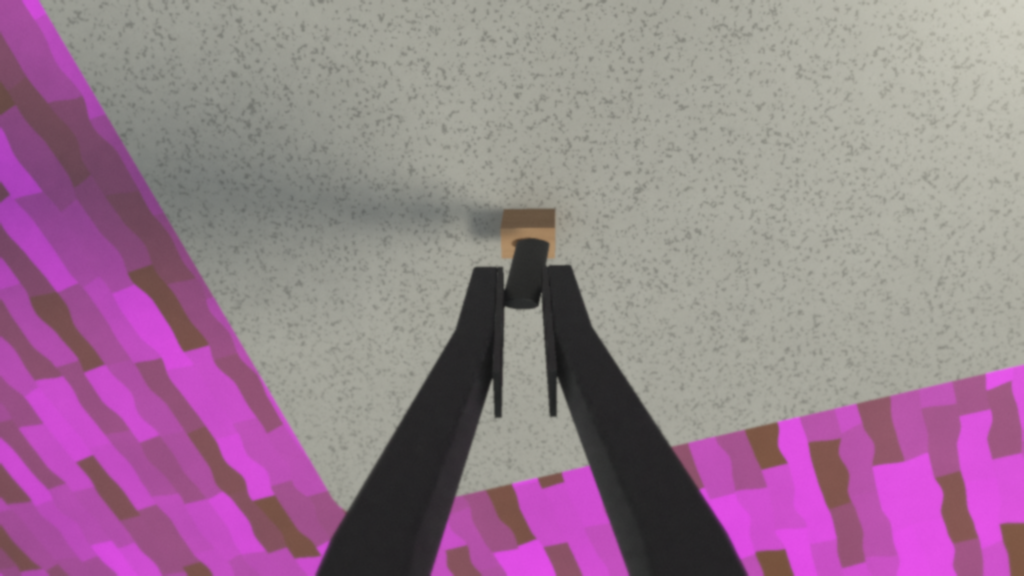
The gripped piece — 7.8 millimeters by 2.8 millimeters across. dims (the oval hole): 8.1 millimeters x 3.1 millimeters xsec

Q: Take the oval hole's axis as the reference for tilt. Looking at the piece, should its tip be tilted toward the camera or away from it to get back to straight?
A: away
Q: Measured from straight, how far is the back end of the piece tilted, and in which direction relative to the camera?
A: 4°, away from the camera
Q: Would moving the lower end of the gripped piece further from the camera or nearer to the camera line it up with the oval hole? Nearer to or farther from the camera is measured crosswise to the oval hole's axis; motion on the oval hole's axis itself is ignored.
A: further
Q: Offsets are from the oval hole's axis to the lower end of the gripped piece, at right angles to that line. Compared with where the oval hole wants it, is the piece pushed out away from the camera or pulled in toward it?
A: Pulled in
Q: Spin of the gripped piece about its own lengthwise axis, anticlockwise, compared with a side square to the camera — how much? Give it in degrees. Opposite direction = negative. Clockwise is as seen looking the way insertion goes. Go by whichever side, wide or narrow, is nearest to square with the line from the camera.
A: 12
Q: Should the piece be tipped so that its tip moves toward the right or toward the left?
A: Its tip should move toward the left.
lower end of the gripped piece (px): [533, 243]
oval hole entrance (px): [527, 243]
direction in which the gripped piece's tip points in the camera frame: [0.13, -0.53, 0.84]
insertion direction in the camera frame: [0.06, -0.47, 0.88]
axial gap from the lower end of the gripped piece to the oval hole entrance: 9 mm
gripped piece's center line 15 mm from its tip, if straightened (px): [530, 273]
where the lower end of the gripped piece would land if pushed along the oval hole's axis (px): [534, 227]
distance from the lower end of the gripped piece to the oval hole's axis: 4 mm
